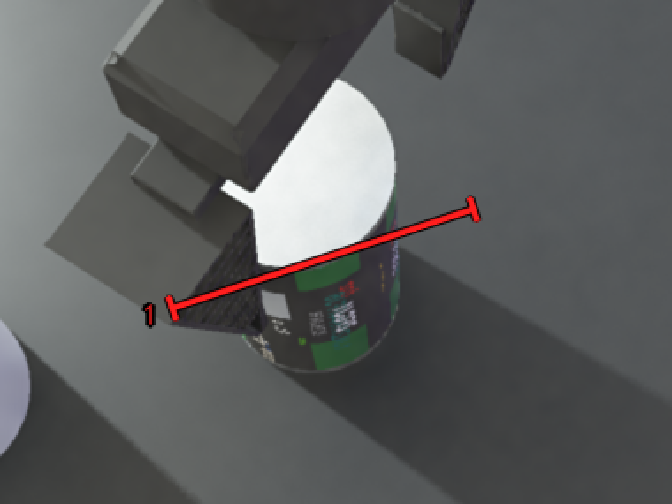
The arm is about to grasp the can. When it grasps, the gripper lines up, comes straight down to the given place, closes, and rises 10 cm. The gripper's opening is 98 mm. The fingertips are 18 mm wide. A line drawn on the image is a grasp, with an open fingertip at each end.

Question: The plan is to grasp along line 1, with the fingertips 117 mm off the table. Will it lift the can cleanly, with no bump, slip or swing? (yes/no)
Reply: no
